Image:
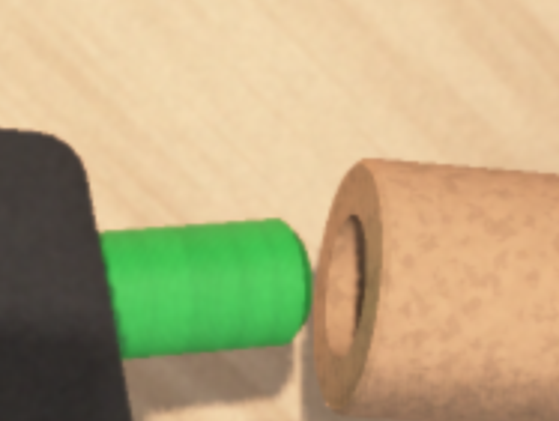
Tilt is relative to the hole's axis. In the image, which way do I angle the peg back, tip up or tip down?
Tip down
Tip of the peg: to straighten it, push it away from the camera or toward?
Toward
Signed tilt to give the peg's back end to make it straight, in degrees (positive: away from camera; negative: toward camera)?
+9°
